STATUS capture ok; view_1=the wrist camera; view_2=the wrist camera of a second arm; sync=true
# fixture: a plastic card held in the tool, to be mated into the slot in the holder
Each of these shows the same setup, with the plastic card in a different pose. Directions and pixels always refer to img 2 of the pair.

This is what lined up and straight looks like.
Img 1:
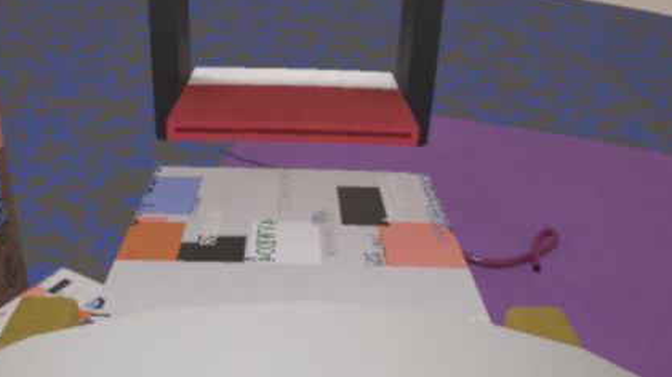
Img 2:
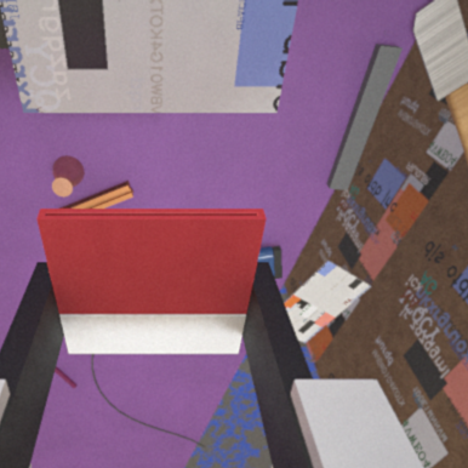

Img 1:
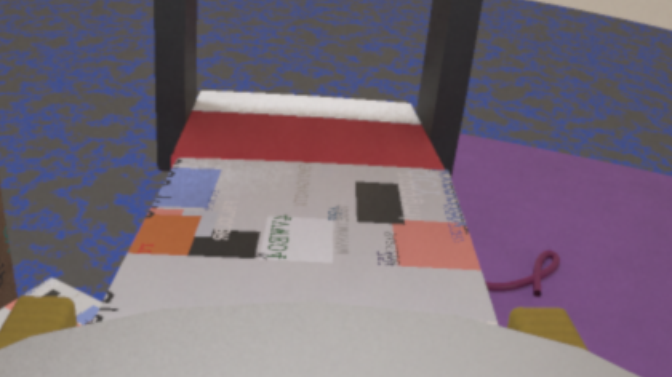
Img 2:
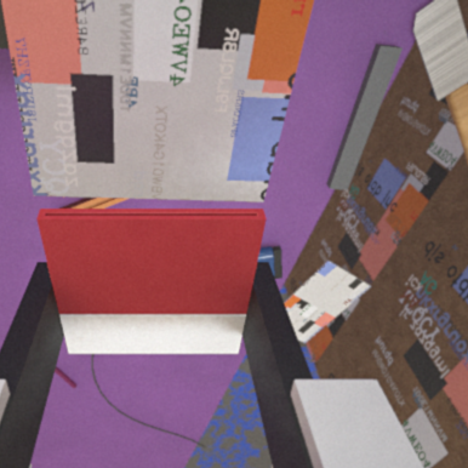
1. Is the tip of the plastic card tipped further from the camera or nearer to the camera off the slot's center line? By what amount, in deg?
Nearer, 1°
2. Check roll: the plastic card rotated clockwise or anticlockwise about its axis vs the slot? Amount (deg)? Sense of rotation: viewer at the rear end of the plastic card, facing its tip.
Anticlockwise, 2°
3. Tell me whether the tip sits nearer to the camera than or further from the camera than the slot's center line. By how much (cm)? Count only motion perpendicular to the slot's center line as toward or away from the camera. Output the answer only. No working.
Nearer, 0.49 cm
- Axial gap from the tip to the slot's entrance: 0.78 cm

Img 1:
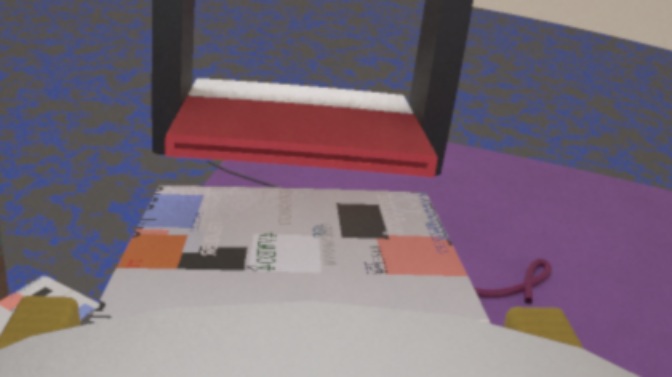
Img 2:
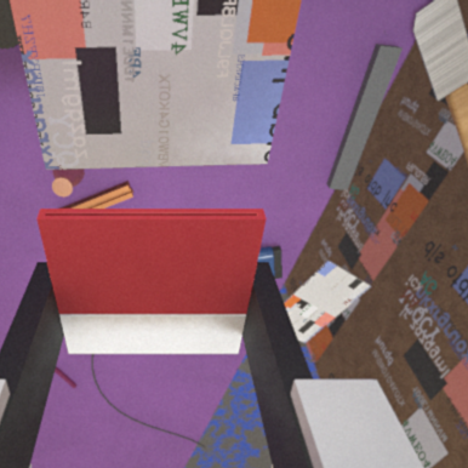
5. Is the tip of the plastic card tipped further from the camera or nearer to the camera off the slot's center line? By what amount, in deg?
Further, 3°
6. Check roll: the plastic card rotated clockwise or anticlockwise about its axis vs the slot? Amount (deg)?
Anticlockwise, 3°
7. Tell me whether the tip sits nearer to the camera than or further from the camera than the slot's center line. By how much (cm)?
Further, 0.39 cm
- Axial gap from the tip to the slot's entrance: 1.13 cm

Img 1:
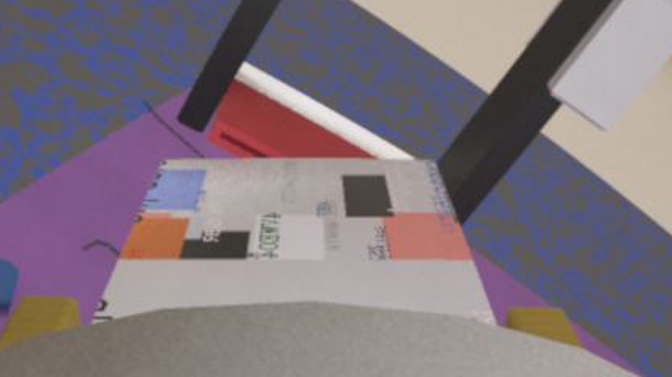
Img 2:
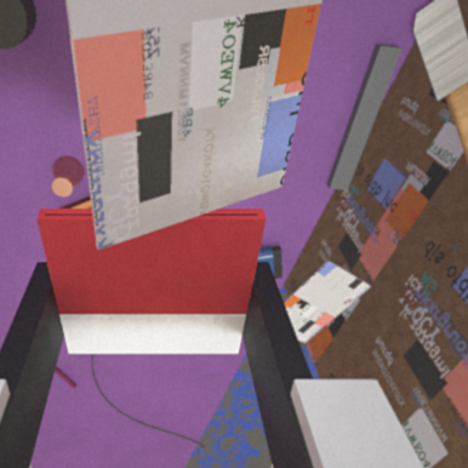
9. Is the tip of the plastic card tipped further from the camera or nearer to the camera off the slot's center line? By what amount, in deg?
Nearer, 1°
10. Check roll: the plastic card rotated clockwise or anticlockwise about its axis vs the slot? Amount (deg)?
Anticlockwise, 31°
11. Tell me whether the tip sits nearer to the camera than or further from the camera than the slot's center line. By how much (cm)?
Nearer, 0.32 cm
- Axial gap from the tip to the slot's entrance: 0.23 cm
